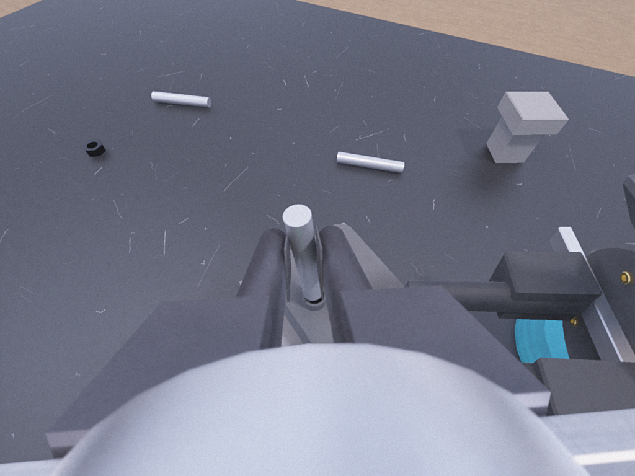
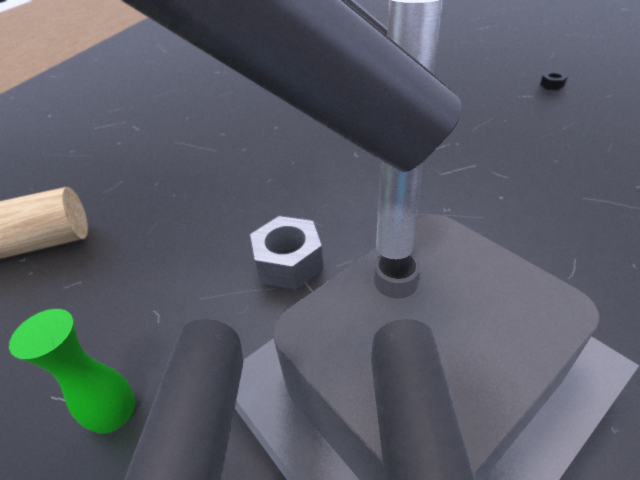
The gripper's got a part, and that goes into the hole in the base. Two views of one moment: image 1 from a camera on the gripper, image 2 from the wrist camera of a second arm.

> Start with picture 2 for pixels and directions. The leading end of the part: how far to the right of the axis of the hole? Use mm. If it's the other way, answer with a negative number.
-1
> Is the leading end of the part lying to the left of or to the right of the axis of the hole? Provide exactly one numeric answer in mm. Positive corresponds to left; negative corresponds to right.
1
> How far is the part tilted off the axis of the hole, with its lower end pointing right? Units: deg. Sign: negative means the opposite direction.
-1
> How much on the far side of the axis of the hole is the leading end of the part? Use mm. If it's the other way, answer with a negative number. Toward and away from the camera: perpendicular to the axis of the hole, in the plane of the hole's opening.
0
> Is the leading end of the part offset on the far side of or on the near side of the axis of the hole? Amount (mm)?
0 mm
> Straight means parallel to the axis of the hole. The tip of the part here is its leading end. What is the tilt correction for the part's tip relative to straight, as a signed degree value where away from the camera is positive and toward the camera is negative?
+6°
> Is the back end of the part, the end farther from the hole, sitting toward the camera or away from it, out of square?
Away from it
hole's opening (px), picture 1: [314, 294]
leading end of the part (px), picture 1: [313, 291]
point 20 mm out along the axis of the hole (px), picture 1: [314, 279]
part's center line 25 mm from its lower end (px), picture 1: [308, 269]
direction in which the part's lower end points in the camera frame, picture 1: [0.07, 0.59, 0.81]
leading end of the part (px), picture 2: [394, 247]
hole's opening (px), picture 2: [397, 264]
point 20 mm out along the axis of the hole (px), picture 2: [401, 216]
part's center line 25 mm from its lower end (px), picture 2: [400, 174]
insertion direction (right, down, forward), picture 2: [0.07, 0.73, 0.68]
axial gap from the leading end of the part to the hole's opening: 7 mm
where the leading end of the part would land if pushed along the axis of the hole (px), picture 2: [393, 263]
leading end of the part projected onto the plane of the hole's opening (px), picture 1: [312, 296]
